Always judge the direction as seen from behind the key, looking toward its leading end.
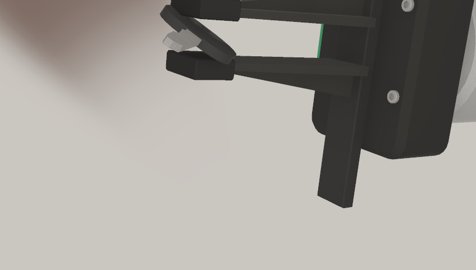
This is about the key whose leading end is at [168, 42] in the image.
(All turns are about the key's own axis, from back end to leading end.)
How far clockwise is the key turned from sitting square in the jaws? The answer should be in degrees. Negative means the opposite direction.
-30.6
